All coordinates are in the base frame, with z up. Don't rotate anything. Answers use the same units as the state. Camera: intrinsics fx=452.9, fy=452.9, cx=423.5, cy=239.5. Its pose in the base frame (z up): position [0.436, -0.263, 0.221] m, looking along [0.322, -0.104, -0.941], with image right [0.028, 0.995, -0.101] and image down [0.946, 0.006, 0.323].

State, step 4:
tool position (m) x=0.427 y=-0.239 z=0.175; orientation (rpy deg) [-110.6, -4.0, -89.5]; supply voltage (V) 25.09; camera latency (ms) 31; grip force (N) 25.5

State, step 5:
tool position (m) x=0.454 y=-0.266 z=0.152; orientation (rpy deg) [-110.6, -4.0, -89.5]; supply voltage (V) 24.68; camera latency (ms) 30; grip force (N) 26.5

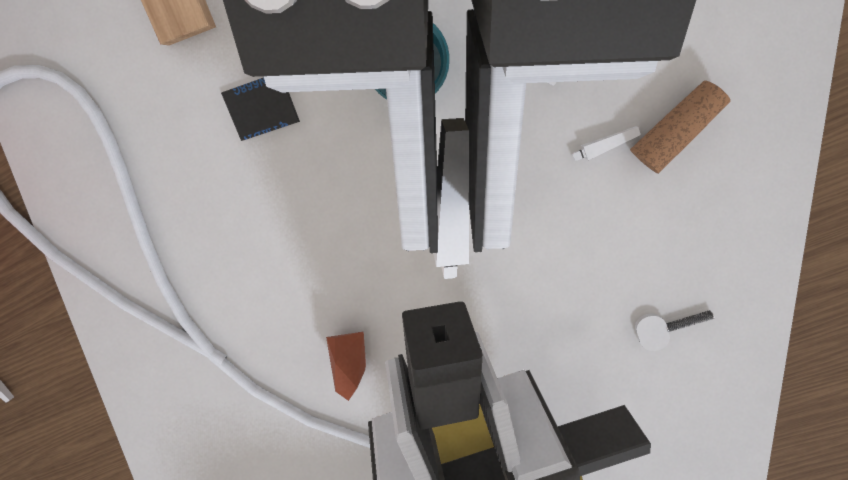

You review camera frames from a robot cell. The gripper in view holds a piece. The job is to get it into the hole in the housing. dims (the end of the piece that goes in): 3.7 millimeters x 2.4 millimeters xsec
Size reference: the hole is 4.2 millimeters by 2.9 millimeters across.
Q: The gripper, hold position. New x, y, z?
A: x=0.454 y=-0.266 z=0.152
